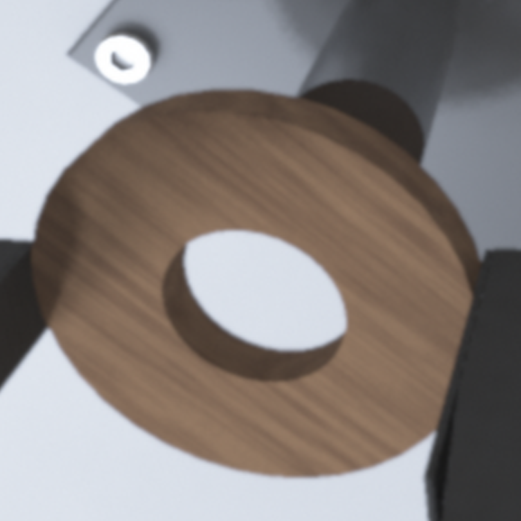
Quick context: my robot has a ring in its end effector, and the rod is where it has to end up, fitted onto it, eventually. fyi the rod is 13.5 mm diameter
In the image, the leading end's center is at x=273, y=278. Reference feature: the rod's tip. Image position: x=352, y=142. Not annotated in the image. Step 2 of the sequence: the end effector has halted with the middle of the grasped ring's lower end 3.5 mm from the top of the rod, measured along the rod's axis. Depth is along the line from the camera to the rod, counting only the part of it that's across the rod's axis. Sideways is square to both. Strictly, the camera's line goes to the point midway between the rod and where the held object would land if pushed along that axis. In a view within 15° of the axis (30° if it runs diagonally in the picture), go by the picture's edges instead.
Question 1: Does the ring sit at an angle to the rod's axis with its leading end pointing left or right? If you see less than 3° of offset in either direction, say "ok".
right
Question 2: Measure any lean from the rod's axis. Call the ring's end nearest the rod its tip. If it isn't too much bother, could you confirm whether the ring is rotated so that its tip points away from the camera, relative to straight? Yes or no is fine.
No
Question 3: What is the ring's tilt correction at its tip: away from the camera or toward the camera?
The tip needs 6° away from the camera.
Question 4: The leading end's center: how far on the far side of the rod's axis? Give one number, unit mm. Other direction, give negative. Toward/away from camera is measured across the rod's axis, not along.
14.4
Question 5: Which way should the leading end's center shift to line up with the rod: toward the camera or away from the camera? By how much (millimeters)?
toward, 14.4 mm
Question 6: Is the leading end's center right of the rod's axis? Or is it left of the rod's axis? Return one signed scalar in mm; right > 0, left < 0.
-1.8
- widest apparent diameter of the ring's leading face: 442 px
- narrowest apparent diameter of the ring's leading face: 335 px
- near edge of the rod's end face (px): x=378, y=84
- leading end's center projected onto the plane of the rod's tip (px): x=283, y=256
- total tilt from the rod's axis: 9°
